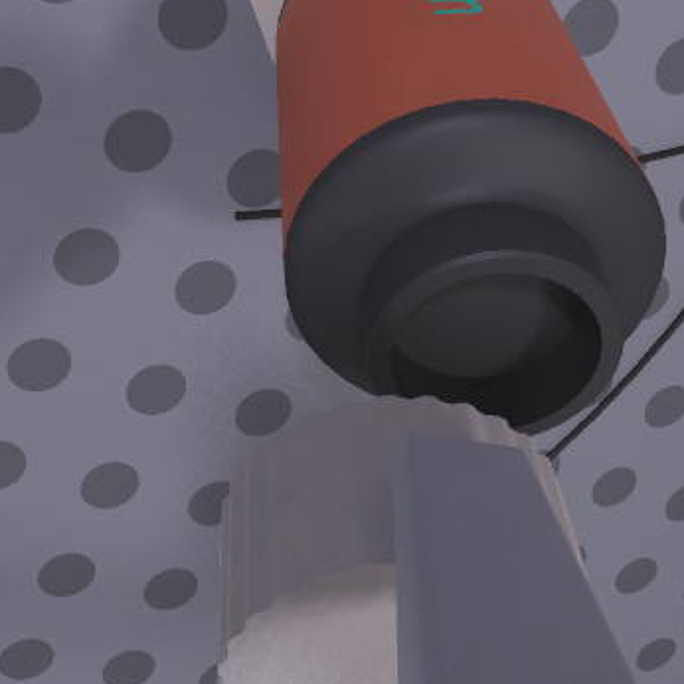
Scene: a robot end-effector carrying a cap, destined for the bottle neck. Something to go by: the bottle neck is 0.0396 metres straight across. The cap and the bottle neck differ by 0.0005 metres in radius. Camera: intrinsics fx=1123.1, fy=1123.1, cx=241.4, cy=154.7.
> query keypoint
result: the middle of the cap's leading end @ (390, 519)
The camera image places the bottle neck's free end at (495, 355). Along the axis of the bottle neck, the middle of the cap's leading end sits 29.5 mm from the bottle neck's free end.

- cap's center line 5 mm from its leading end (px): (394, 550)
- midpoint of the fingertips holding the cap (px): (396, 591)
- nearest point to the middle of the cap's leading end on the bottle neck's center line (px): (536, 507)
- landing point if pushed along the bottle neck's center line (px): (371, 367)
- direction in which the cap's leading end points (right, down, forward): [0.01, -0.53, 0.85]
